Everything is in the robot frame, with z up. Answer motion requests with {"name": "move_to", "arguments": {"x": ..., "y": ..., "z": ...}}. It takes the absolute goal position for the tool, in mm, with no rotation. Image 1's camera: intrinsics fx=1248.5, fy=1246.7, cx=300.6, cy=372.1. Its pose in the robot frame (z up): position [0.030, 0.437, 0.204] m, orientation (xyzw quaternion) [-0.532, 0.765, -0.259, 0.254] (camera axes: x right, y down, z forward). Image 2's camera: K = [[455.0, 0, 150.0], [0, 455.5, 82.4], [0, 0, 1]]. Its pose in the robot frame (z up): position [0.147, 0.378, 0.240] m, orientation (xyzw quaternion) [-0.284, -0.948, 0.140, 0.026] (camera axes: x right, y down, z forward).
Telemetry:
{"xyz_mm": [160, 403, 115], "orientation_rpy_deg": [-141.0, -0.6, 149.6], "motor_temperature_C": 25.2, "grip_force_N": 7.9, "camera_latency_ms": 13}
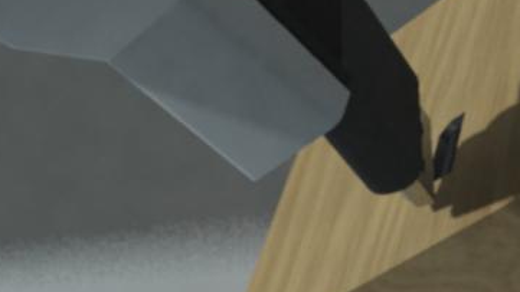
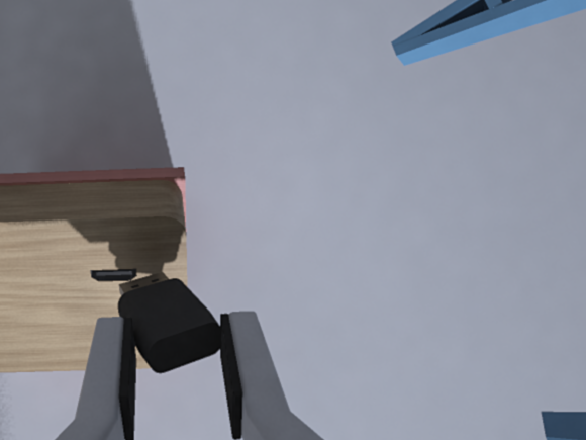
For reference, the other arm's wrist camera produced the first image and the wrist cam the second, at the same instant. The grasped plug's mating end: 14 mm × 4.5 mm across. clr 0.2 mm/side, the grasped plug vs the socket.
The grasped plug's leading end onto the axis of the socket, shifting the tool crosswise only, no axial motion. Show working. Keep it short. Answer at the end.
Now at [160, 403, 115]
Move by [8, -4, 0]
x: 160 + 8 = 168
y: 403 - 4 = 399
z: 115 + 0 = 115
Answer: {"name": "move_to", "arguments": {"x": 168, "y": 399, "z": 115}}
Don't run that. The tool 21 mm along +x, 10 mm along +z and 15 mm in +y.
{"name": "move_to", "arguments": {"x": 181, "y": 418, "z": 125}}
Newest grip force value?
7.9 N
